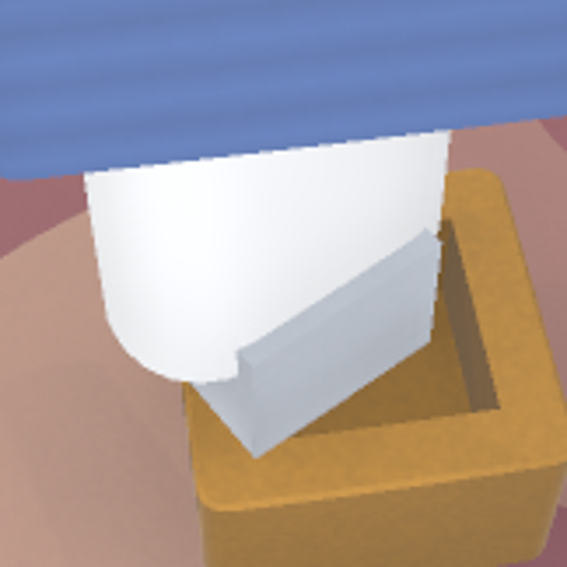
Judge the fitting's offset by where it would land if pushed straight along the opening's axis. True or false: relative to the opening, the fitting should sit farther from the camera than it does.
True
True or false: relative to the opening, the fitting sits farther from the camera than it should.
False
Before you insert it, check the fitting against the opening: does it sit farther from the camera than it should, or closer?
Closer
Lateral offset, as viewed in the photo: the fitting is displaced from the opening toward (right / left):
Left
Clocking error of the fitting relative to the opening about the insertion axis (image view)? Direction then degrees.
CCW 29 deg
